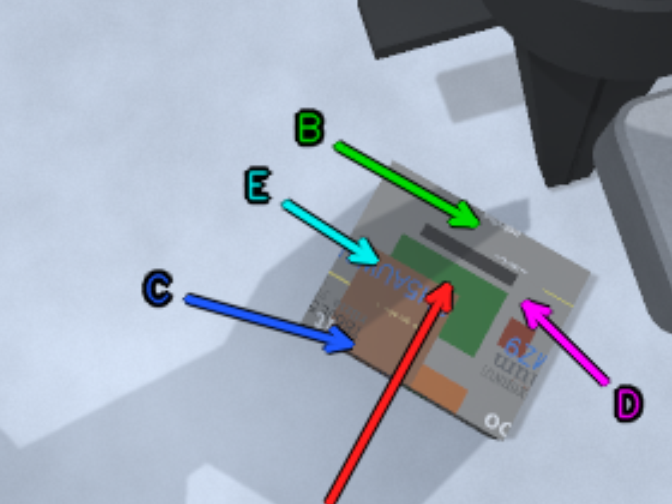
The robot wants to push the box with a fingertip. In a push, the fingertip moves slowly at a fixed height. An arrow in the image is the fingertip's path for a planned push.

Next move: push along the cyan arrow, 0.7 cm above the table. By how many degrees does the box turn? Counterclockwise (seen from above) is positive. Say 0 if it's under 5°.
0
